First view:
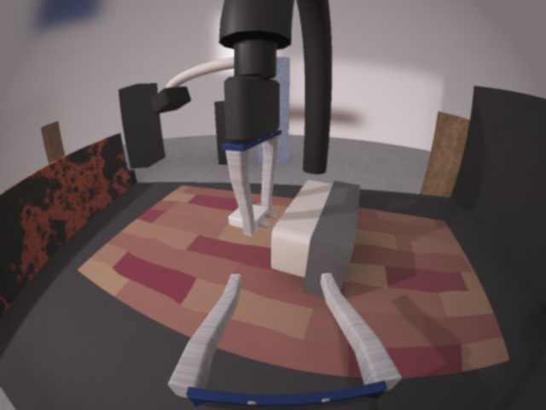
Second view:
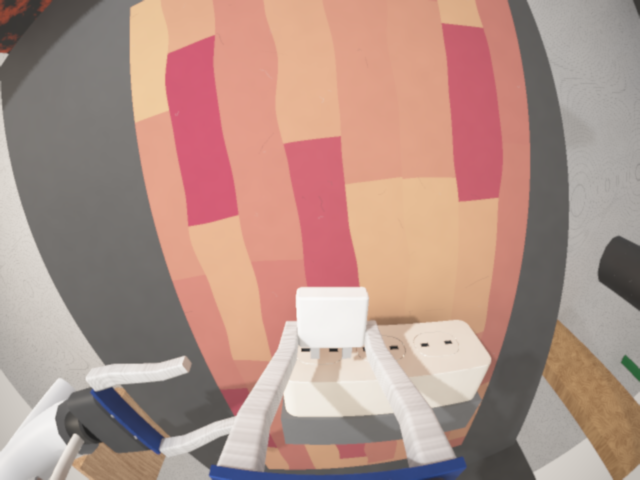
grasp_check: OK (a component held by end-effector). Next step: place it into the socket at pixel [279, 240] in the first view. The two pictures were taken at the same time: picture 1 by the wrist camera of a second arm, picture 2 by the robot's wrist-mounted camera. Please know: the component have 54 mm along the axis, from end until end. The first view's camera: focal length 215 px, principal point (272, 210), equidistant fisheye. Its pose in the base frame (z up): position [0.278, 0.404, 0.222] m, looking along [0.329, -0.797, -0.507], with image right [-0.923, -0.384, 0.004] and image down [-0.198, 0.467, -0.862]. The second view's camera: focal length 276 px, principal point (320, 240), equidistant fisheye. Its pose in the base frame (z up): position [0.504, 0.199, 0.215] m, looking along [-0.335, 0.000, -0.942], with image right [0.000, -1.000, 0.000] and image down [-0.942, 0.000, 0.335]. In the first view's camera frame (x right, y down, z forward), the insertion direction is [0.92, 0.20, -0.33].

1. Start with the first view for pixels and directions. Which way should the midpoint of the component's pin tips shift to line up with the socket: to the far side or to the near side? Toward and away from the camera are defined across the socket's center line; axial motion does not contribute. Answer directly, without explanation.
Far side

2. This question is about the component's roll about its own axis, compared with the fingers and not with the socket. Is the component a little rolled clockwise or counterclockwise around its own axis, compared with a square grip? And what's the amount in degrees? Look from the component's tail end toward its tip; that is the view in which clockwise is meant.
0°
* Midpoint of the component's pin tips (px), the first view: (273, 221)
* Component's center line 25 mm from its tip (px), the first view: (256, 217)
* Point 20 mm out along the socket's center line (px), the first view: (265, 236)
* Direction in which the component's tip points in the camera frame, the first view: [0.92, 0.20, -0.33]
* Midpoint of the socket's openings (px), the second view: (319, 350)
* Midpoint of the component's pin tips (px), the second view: (330, 357)
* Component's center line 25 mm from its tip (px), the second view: (331, 330)
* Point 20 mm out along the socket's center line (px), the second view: (319, 330)
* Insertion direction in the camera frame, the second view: [0.00, 0.94, 0.34]
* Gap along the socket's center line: 12 mm
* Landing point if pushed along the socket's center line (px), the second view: (330, 368)
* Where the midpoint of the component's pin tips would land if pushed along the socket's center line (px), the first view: (282, 223)
